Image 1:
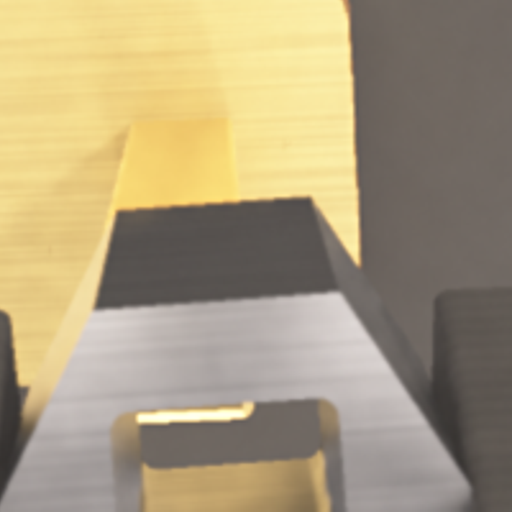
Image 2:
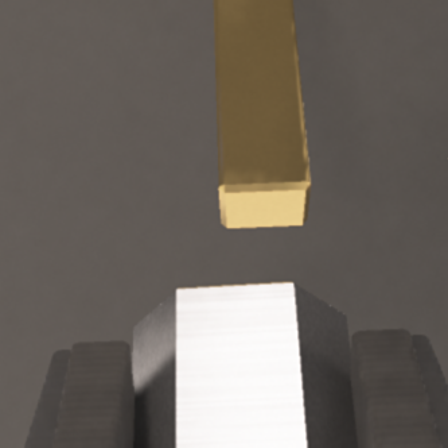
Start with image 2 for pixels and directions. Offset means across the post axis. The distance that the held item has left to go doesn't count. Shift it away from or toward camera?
Toward
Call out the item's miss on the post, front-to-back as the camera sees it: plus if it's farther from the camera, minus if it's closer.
+2 mm
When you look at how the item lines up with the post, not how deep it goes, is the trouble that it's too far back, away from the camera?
Yes
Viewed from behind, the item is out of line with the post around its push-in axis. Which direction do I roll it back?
Clockwise
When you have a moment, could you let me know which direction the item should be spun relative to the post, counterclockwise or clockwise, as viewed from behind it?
Clockwise
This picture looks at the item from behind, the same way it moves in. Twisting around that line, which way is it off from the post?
Counterclockwise.
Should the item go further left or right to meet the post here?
right
